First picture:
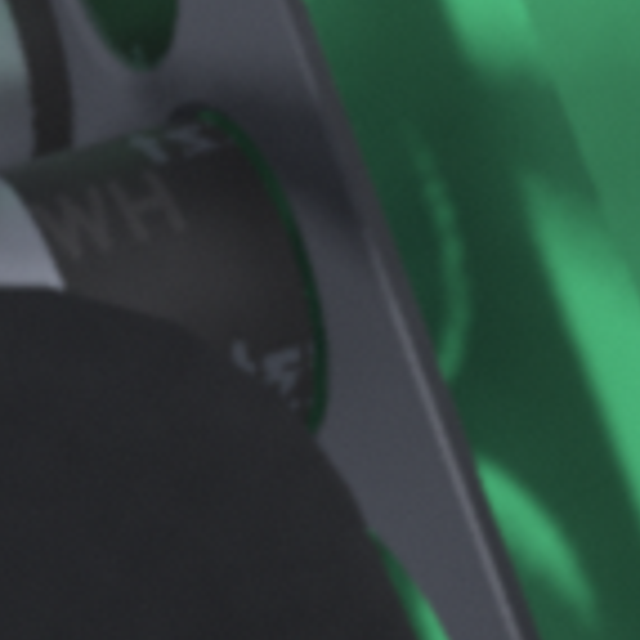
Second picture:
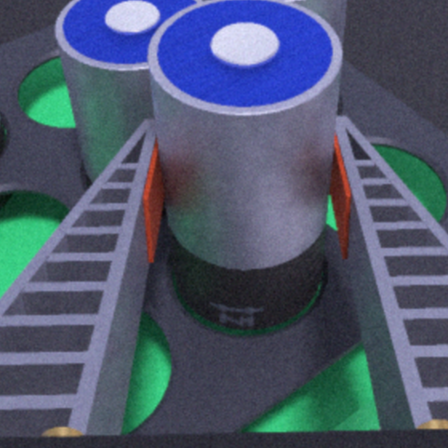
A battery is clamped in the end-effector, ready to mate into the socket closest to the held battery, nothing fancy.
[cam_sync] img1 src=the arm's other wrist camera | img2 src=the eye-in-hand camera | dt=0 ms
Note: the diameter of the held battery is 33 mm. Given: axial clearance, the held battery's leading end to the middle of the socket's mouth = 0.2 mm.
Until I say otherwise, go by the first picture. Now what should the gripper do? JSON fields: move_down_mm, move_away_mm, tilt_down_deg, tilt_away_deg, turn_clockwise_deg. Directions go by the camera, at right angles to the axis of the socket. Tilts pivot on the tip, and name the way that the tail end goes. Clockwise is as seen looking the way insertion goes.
{"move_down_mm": 0.2, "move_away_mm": 0.2, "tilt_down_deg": 0, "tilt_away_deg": 0, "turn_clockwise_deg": 0}
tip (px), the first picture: (230, 282)
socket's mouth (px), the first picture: (232, 284)
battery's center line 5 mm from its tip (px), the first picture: (183, 296)
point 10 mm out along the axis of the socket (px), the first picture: (137, 312)
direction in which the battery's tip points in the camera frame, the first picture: [0.94, -0.27, 0.21]
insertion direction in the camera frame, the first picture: [0.94, -0.27, 0.21]
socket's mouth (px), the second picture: (247, 267)
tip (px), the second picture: (248, 267)
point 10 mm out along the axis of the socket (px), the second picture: (246, 239)
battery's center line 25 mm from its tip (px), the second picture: (247, 191)
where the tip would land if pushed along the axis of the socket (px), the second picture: (248, 267)
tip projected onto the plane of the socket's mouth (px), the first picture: (232, 282)
